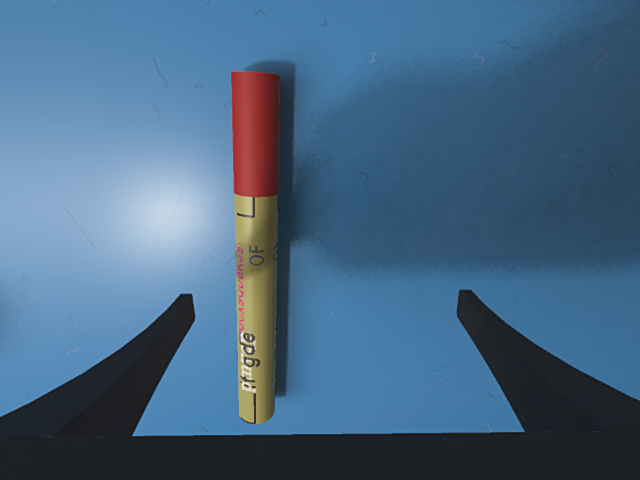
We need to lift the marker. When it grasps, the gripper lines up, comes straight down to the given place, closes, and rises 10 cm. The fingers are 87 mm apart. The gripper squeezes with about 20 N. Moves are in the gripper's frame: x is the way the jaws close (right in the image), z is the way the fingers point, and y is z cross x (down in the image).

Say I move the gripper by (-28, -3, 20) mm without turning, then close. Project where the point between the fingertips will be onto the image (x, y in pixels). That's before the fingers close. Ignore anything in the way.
(251, 273)

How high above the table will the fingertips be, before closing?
14 mm

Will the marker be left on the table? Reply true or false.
true
